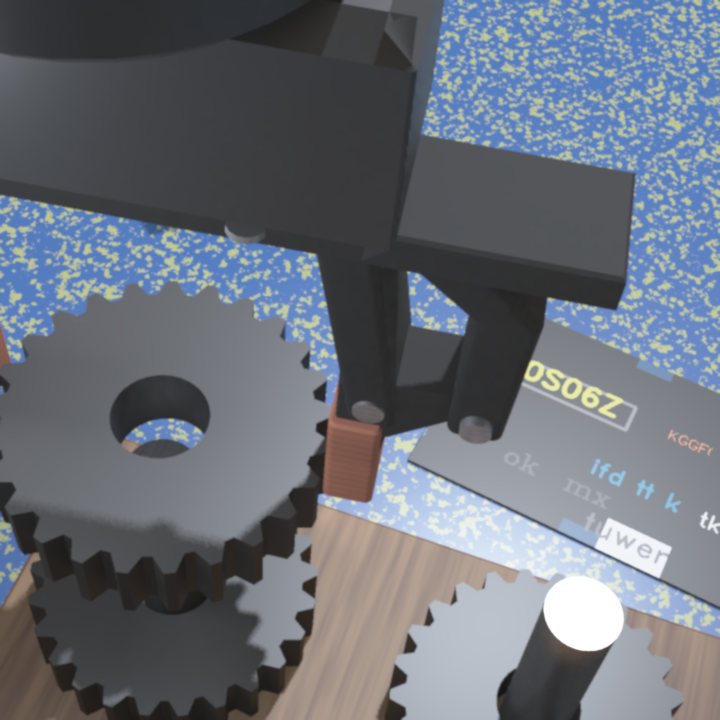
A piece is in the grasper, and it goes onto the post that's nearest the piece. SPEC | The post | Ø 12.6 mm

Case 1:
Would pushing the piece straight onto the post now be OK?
Yes. It's lined up and straight, so push it straight on.
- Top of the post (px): (161, 470)
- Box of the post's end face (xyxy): [123, 438, 199, 503]
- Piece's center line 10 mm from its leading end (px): (161, 426)
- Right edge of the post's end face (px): (199, 465)
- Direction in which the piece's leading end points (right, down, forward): [-0.06, 0.58, 0.81]
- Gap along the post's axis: 2 mm
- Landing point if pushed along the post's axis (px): (165, 464)
